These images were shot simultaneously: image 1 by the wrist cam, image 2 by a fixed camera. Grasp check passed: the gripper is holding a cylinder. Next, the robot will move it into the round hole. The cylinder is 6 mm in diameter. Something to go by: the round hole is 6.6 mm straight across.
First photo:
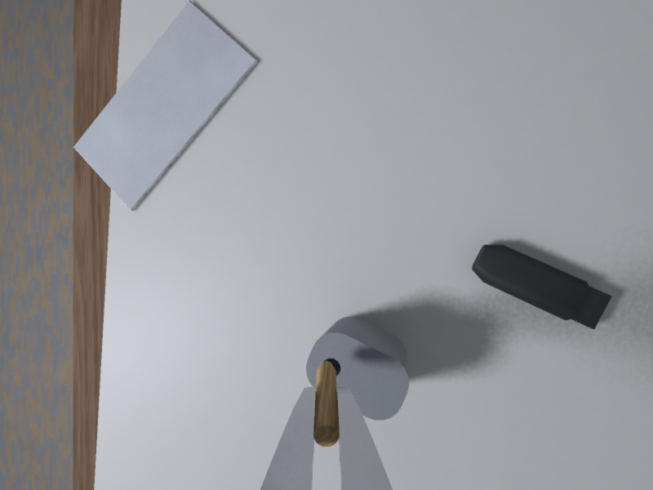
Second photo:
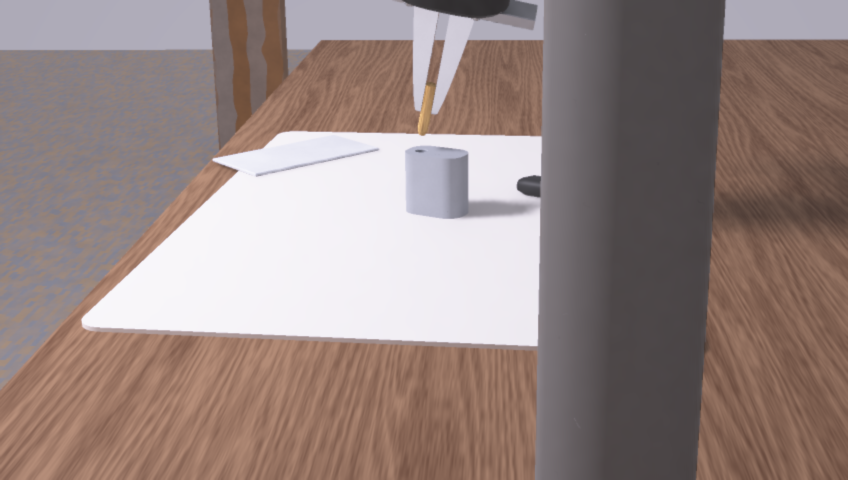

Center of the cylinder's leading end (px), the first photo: (326, 366)
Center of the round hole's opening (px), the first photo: (331, 368)
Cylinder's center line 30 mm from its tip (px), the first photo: (326, 432)
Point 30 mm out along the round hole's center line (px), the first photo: (309, 402)
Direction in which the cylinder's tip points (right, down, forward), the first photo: [0.00, -0.20, 0.98]
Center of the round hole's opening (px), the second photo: (421, 150)
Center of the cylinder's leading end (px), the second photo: (422, 134)
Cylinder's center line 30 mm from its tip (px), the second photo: (430, 86)
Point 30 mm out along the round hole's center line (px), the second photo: (420, 97)
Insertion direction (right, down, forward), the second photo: [0.01, 0.95, 0.32]
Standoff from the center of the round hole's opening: 8.7 mm
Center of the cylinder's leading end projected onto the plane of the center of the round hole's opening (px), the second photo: (422, 149)
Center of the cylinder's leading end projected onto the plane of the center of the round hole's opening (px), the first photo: (331, 359)

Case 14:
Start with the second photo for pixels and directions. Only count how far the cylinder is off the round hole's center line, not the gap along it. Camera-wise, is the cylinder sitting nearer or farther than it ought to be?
farther

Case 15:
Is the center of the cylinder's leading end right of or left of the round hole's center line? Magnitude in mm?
Right, 0.4 mm

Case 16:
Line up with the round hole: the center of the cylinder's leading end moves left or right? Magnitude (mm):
Left, 0.4 mm

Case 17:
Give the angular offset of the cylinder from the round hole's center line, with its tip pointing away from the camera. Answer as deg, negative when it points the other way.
+15

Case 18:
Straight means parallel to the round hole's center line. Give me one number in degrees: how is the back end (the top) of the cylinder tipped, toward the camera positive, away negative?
+15°

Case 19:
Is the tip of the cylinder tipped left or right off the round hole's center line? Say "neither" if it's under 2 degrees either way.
Left
